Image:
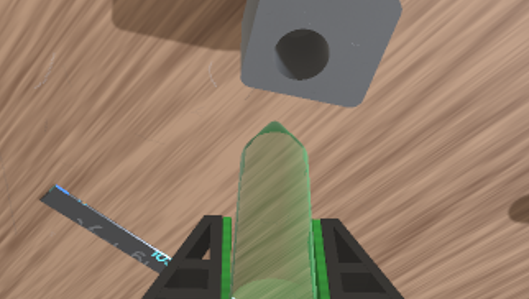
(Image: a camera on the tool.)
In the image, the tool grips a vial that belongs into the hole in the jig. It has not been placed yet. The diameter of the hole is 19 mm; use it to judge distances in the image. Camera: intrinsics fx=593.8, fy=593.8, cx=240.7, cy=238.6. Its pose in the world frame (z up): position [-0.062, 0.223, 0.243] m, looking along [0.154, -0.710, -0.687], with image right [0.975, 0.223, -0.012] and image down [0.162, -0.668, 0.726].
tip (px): [274, 127]
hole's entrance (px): [301, 55]
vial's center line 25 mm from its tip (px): [274, 180]
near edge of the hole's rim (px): [299, 29]
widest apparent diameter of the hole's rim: 57 px
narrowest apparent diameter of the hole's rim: 50 px
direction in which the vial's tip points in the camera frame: [0.05, -0.68, 0.73]
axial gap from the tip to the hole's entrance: 41.7 mm
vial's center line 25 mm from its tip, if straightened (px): [277, 185]
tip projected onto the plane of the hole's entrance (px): [271, 54]
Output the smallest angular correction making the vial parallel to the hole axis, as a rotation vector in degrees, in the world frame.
[3, 3, 0]
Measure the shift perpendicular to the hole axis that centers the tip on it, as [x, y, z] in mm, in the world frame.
[10.0, 1.9, 0.0]
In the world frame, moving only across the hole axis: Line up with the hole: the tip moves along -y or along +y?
+y
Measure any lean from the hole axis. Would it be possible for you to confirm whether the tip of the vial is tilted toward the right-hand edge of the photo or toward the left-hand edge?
It is tilted toward the right-hand edge.
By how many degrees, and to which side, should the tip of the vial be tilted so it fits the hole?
2° to the left
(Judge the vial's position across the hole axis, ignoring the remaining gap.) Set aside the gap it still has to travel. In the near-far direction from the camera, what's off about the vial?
It's too near the camera.
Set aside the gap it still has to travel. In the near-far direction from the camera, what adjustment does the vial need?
Move it farther from the camera.
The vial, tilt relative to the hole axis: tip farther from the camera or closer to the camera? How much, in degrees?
4° farther
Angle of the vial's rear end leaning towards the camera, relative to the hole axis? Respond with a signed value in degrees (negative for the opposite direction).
4
